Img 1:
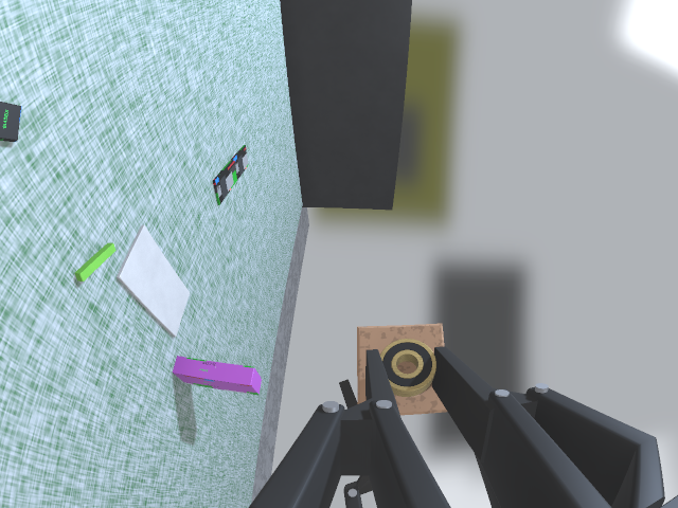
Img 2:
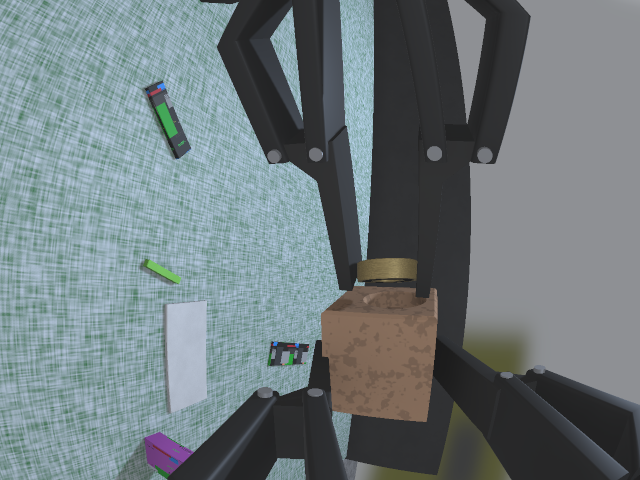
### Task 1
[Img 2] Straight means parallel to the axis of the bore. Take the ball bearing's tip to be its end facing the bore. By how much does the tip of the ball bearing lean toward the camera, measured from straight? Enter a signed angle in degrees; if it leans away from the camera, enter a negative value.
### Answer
17°
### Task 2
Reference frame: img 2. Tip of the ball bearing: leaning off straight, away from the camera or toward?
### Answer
Toward
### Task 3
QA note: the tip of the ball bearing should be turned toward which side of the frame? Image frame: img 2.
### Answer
Left
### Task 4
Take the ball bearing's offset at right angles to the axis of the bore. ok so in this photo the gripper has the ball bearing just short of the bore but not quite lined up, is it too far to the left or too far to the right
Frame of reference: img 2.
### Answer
too far to the left
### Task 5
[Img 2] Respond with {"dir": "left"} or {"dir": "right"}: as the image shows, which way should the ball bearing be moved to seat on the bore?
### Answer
{"dir": "right"}
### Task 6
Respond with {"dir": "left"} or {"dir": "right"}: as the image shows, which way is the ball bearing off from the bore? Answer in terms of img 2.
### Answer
{"dir": "left"}
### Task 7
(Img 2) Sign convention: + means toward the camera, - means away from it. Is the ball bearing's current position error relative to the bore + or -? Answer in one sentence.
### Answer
The error is +.
